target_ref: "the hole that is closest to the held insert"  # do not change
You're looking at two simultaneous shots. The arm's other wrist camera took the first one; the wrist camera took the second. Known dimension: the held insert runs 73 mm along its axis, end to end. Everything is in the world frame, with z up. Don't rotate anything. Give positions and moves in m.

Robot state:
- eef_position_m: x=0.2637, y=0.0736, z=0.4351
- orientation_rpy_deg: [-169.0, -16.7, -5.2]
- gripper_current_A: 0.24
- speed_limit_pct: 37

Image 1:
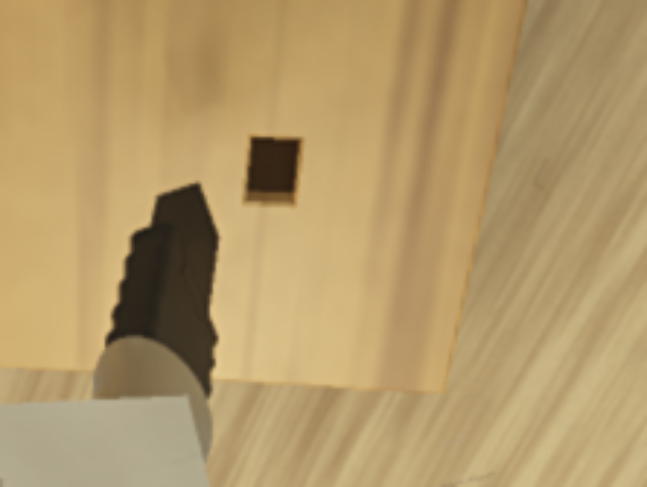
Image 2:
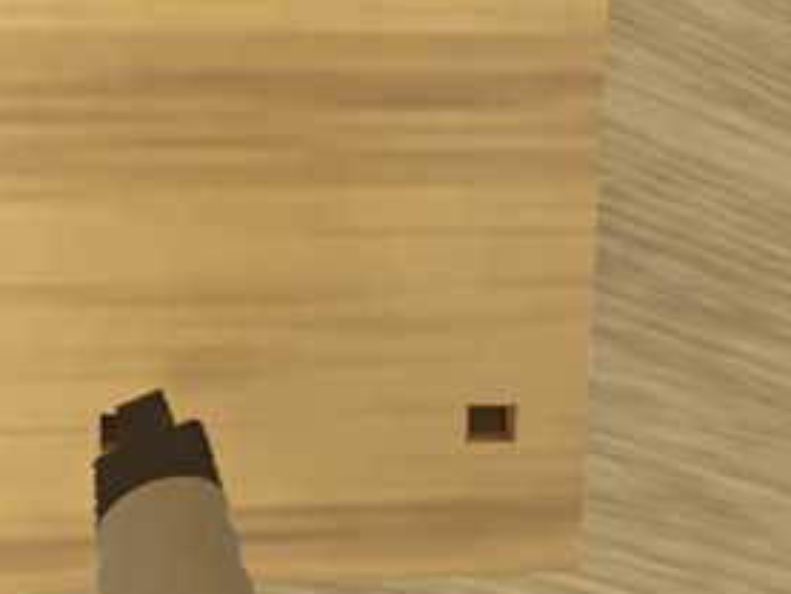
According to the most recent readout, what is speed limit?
37%

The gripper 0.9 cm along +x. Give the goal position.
x=0.2727, y=0.0736, z=0.4351
